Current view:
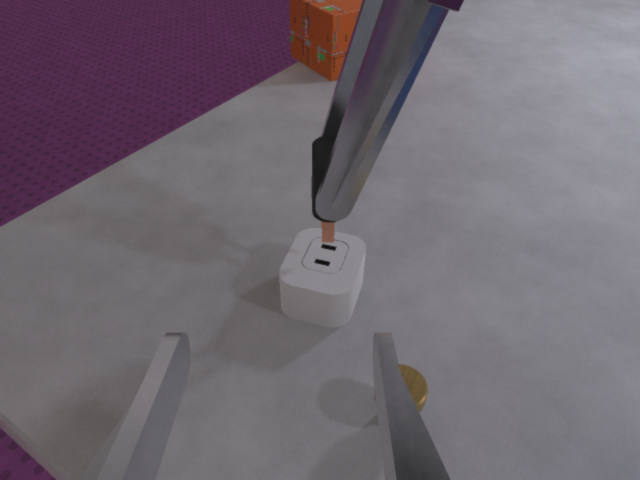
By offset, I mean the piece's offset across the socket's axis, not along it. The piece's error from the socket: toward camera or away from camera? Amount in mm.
Toward camera, 1.6 mm.
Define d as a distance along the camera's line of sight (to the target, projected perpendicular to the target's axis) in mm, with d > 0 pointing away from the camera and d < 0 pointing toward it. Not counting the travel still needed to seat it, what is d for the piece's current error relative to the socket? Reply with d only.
-1.6
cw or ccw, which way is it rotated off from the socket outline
ccw
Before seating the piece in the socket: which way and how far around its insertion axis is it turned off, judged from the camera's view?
counterclockwise 19°
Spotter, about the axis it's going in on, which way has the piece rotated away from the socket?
Counterclockwise
